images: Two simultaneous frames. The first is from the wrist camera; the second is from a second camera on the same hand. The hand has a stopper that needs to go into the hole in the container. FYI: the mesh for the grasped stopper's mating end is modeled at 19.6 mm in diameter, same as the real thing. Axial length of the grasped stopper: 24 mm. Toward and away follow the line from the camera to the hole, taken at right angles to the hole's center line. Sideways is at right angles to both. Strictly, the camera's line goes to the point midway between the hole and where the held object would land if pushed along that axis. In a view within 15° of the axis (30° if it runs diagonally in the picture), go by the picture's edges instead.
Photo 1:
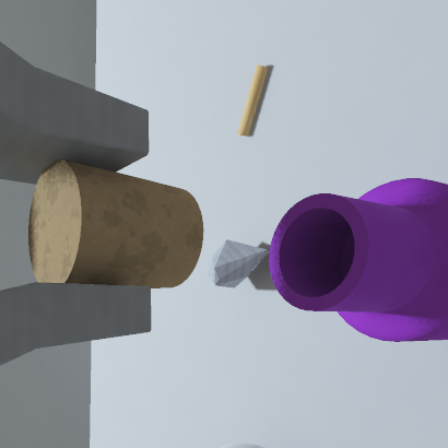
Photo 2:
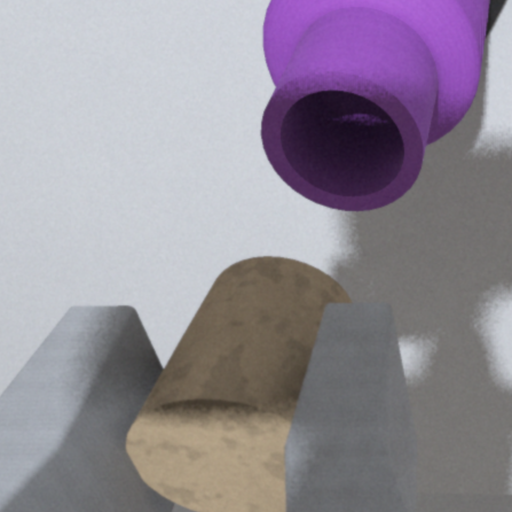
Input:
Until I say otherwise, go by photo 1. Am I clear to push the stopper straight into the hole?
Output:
Yes. It's lined up and straight, so push it straight in.
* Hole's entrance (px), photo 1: (314, 252)
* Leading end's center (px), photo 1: (171, 238)
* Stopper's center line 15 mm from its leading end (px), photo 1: (99, 231)
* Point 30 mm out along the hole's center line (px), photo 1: (212, 242)
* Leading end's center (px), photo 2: (284, 311)
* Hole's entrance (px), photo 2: (342, 145)
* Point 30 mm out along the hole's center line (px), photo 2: (302, 262)
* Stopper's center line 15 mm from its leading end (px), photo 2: (252, 401)
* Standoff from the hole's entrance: 40 mm
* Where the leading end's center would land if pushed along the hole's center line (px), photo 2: (342, 145)
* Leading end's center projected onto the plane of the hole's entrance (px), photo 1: (313, 253)
